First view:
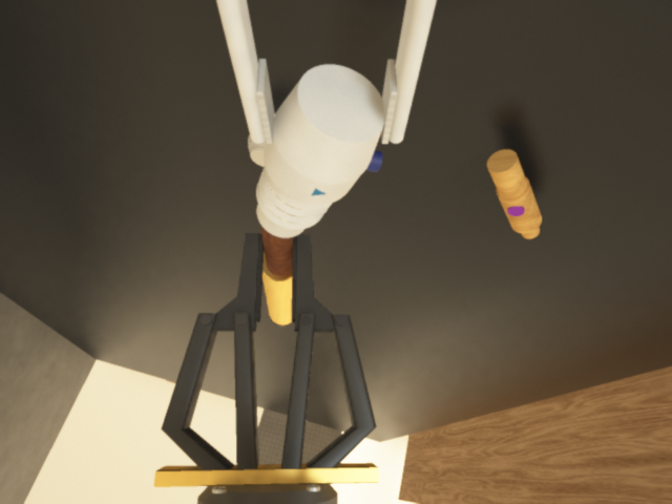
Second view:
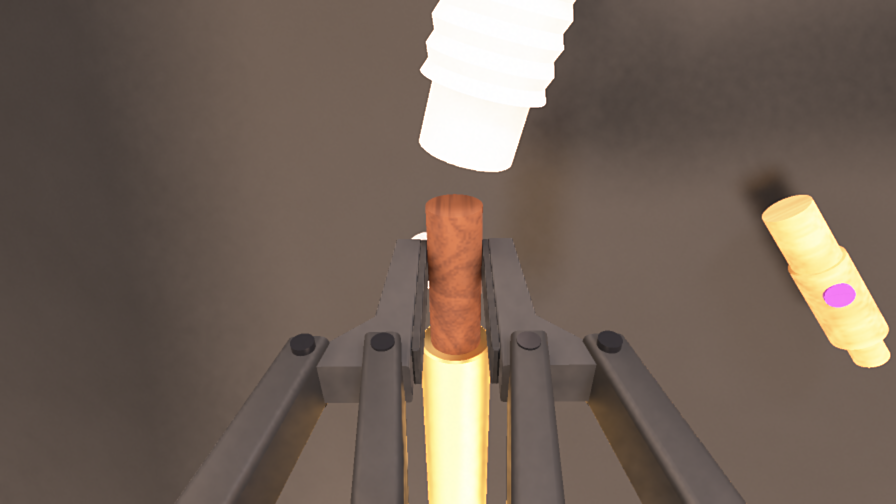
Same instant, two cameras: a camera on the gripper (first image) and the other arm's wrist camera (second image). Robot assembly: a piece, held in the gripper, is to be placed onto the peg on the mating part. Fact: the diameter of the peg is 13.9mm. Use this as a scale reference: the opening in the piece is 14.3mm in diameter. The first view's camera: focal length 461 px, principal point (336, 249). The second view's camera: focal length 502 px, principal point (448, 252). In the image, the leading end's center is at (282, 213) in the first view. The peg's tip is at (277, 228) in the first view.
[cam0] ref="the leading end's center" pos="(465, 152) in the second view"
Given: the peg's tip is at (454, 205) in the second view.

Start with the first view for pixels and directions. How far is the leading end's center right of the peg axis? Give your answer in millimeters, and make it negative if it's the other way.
3
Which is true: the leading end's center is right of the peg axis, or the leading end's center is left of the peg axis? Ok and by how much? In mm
right, 3 mm
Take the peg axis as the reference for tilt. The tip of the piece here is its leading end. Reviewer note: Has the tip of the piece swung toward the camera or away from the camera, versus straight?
The tip has swung 2° away from the camera.
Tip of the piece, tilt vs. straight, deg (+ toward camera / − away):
-2°
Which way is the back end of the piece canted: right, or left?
It's canted right.
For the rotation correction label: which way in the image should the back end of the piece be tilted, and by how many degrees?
Left, 14°
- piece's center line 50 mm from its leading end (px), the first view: (319, 145)
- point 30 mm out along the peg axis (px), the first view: (274, 193)
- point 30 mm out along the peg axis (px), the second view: (452, 75)
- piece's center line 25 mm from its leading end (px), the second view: (496, 38)
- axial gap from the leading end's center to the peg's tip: 13 mm
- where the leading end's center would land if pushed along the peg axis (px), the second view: (465, 204)
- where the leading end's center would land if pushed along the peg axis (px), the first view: (283, 227)
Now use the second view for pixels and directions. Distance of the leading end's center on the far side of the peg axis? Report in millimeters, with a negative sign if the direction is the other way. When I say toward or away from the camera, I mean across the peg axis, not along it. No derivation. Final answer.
1
